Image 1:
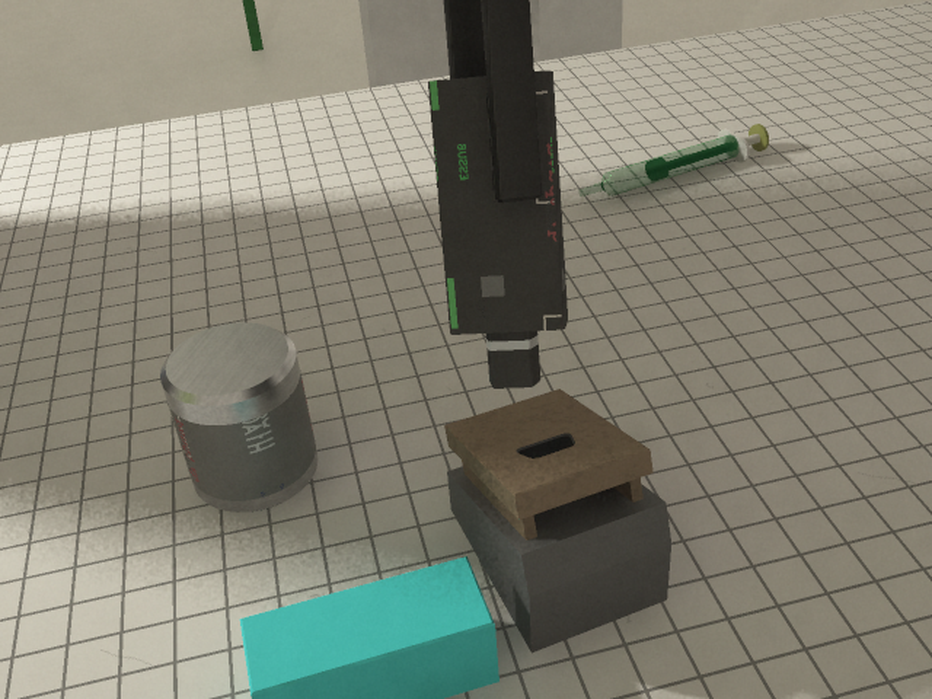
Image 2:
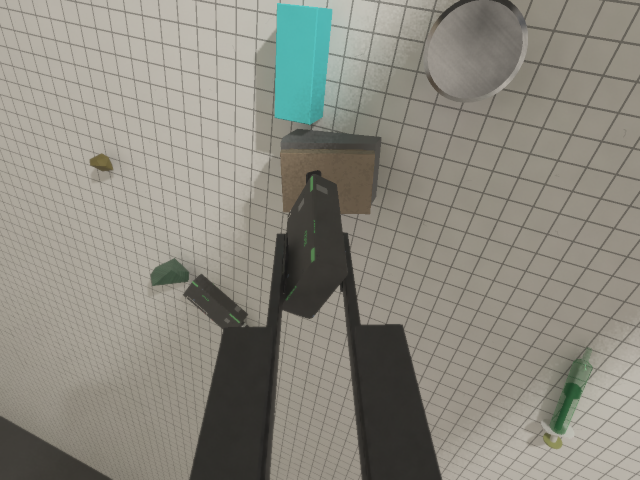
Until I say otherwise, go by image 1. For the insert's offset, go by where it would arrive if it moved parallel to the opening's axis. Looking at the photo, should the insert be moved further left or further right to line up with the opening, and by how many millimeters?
Further right, 5.7 mm
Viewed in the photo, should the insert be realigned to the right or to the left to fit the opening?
Right
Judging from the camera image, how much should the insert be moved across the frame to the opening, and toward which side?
5.7 mm toward the right
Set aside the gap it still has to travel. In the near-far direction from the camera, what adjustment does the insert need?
Move it farther from the camera.
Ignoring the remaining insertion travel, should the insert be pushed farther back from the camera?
Yes.
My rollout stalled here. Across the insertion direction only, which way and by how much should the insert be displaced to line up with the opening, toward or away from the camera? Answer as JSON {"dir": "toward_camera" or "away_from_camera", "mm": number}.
{"dir": "away_from_camera", "mm": 2.1}
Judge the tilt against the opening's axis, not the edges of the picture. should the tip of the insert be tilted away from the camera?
yes
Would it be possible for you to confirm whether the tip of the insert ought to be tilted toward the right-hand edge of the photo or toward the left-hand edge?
It ought to be tilted toward the right-hand edge.
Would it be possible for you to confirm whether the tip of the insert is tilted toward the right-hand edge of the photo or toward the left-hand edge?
It is tilted toward the left-hand edge.
